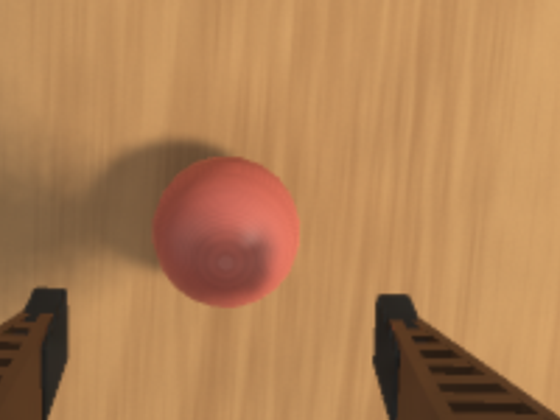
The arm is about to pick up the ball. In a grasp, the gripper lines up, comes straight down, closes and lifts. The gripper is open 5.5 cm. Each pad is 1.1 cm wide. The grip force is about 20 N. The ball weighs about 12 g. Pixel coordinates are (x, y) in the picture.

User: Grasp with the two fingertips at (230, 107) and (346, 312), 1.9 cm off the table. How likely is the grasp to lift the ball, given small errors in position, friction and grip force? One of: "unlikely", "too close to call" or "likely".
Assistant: too close to call
